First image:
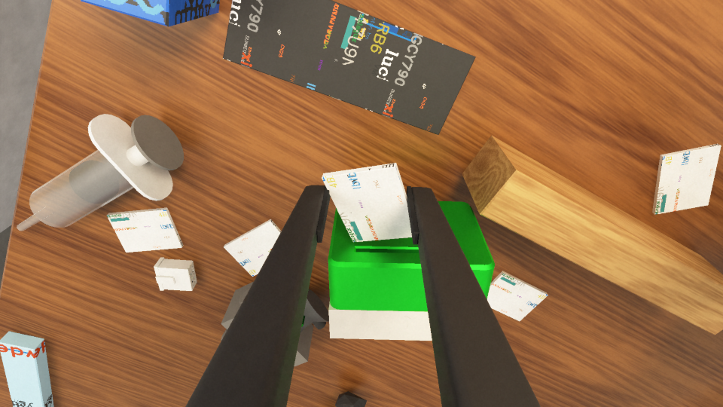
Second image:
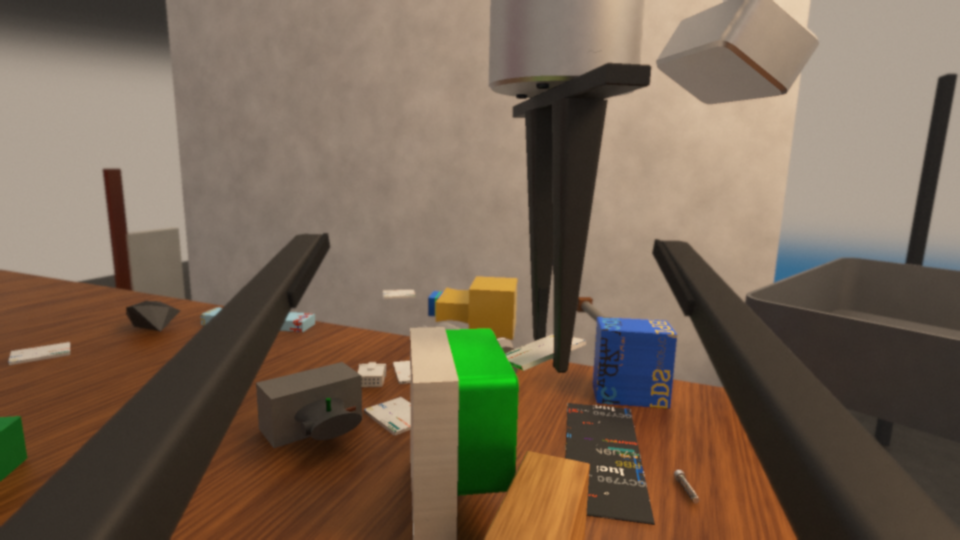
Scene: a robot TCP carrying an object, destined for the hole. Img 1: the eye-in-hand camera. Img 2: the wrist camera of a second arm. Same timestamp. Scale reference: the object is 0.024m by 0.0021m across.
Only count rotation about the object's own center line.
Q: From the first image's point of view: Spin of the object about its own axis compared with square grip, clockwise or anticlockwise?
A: clockwise

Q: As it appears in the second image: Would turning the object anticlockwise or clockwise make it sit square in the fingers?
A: clockwise

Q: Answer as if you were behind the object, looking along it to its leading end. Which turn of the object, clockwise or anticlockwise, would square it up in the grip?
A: anticlockwise
